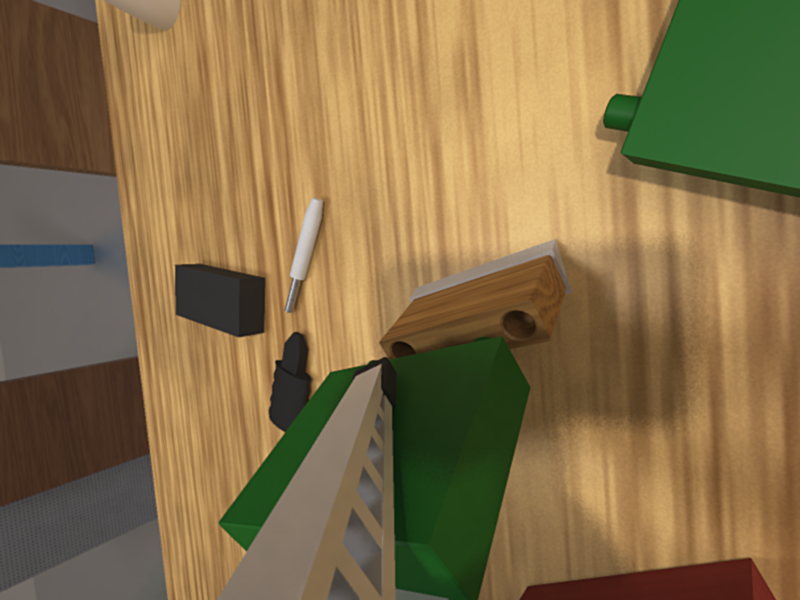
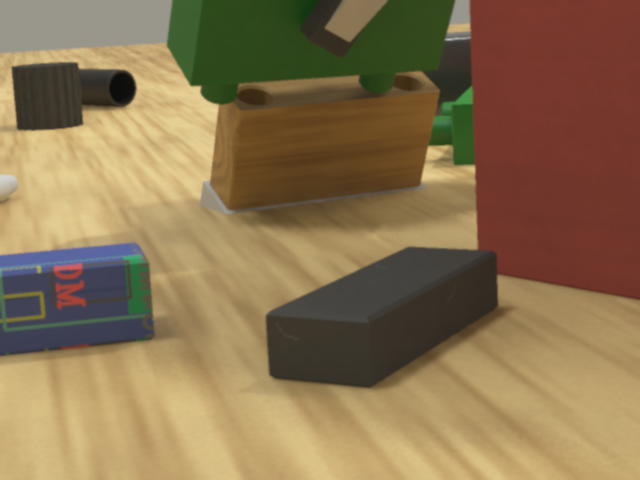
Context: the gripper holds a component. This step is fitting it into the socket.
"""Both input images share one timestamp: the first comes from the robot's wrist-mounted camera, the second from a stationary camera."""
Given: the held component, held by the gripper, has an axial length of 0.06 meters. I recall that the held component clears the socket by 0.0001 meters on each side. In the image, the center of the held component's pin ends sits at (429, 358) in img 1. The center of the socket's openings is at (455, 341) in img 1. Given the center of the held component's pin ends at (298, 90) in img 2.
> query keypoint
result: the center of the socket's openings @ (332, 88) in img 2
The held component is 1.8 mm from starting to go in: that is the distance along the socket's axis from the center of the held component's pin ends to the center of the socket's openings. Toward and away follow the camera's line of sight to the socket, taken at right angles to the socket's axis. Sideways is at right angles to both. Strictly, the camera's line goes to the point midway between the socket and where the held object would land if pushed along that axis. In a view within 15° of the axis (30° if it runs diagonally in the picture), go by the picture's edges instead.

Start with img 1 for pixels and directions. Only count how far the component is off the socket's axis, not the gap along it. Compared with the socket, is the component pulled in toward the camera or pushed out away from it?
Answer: Pushed out

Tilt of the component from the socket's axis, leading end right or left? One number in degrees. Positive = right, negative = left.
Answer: -4

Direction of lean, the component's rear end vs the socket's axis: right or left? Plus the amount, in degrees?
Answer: Right, 4°

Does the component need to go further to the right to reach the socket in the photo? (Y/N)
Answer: Y

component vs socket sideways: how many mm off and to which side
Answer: 4 mm, left

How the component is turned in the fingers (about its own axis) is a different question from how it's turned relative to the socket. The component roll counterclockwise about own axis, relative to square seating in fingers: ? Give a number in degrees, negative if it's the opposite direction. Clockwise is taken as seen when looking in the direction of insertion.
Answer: 0

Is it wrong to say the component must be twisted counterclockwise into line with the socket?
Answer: No

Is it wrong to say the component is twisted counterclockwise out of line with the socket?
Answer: Yes

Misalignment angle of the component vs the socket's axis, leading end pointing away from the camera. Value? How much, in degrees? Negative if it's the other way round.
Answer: -2

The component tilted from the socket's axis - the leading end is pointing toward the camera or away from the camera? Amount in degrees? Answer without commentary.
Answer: Toward, 2°
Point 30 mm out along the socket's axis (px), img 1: (412, 413)
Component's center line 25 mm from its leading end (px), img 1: (395, 422)
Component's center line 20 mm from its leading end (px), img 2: (313, 13)
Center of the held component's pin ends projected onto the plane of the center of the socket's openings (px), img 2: (297, 97)
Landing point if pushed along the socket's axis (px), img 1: (431, 355)
